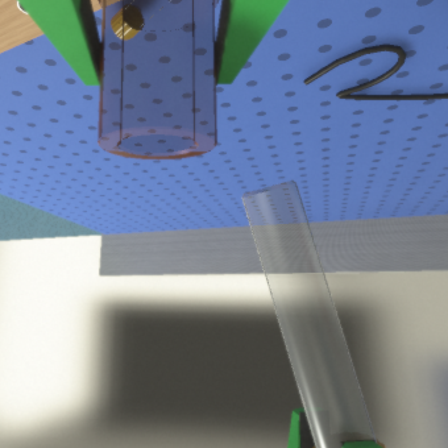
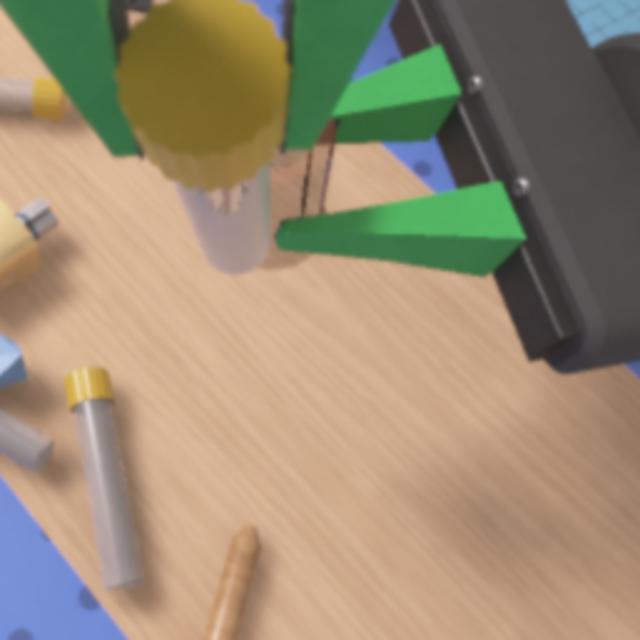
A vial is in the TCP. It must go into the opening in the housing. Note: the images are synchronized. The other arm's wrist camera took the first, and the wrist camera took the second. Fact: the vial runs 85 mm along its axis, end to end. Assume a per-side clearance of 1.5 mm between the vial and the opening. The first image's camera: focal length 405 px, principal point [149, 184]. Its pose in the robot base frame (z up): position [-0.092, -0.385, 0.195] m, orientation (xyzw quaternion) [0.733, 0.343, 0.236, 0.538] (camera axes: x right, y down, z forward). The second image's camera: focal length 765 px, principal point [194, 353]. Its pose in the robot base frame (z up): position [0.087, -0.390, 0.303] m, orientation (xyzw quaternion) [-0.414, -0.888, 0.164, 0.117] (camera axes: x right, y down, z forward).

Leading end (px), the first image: [267, 186]
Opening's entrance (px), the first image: [157, 146]
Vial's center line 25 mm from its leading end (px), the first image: [294, 276]
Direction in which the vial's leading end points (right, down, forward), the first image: [-0.27, -0.96, 0.08]
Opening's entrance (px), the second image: [277, 133]
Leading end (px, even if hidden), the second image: [235, 241]
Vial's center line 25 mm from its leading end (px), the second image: [229, 212]
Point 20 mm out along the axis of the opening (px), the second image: [280, 75]
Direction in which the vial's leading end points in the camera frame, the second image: [0.10, 0.07, 0.99]
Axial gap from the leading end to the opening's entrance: 7 mm
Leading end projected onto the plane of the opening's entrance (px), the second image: [236, 256]
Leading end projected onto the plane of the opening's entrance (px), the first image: [266, 162]

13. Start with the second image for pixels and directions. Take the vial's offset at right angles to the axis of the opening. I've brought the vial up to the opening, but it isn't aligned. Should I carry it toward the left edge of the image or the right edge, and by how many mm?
The right edge, 9 mm

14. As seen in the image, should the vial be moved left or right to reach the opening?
Right

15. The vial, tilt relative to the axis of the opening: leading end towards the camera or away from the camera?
Away

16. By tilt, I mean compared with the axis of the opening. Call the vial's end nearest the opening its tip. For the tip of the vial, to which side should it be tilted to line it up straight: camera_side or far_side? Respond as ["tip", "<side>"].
["tip", "camera_side"]

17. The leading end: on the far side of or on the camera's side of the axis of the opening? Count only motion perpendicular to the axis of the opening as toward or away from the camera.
Camera's side

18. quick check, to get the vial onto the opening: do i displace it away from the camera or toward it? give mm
away from the camera, 33 mm

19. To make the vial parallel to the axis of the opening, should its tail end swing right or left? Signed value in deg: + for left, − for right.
-1.2
